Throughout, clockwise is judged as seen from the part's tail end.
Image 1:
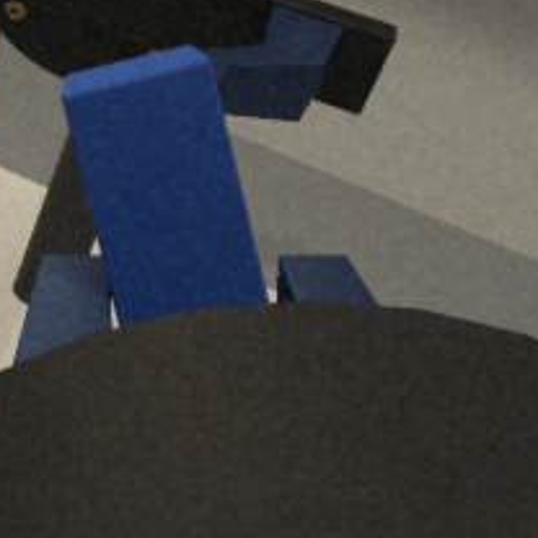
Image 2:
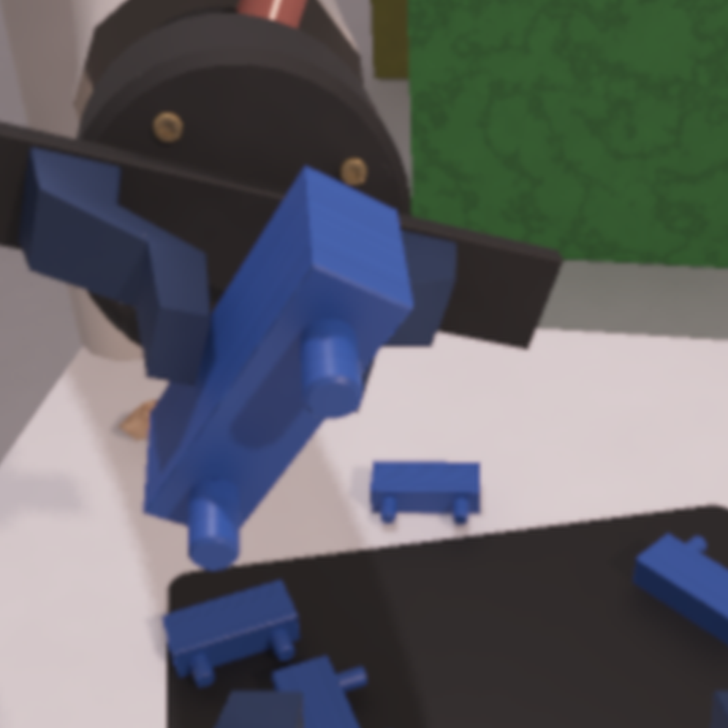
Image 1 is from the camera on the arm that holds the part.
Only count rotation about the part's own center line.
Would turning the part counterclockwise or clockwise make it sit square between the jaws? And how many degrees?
14 degrees clockwise
